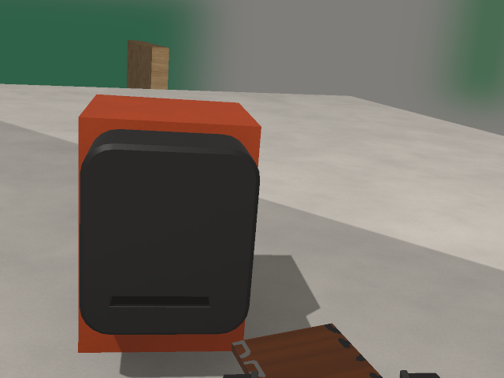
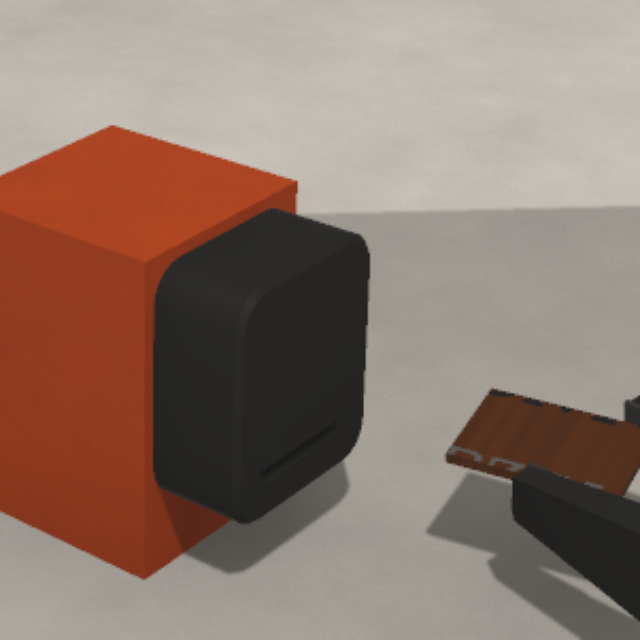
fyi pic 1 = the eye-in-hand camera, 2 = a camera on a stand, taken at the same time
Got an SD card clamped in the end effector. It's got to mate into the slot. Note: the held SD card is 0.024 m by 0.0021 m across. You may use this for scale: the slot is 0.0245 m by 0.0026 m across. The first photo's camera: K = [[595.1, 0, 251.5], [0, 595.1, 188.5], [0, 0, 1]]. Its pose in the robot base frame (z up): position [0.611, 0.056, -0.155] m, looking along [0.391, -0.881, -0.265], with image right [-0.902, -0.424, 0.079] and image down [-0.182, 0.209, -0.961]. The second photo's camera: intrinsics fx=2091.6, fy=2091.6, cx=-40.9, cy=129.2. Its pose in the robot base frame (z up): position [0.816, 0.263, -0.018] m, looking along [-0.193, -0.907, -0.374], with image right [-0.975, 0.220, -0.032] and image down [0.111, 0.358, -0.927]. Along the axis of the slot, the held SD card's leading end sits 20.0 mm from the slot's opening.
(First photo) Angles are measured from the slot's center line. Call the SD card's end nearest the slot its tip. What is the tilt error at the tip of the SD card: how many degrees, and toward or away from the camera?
2.6° toward the camera

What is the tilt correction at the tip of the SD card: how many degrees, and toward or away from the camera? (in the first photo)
2.6° away from the camera

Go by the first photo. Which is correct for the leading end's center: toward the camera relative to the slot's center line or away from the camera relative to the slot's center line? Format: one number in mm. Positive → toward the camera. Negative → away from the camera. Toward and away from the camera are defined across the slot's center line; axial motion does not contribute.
-4.8

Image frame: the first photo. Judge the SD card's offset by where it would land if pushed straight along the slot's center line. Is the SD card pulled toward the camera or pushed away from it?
pushed

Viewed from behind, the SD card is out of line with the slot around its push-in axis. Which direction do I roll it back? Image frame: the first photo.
Clockwise
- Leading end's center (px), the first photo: x=282, y=336
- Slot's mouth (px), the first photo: x=160, y=301
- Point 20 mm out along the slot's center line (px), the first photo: x=161, y=343
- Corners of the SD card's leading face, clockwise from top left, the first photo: x=231, y=341, x=331, y=322, x=331, y=330, x=231, y=350
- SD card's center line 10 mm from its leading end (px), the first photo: x=300, y=360
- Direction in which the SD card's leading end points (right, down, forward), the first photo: [-0.33, -0.28, 0.90]
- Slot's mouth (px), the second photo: x=299, y=452
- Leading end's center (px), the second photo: x=468, y=424
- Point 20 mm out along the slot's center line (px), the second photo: x=391, y=488
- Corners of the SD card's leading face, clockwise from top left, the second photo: x=491, y=388, x=490, y=397, x=445, y=462, x=445, y=452
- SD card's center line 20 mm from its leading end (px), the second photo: x=572, y=451
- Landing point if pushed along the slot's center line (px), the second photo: x=378, y=391
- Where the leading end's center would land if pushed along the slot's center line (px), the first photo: x=267, y=296
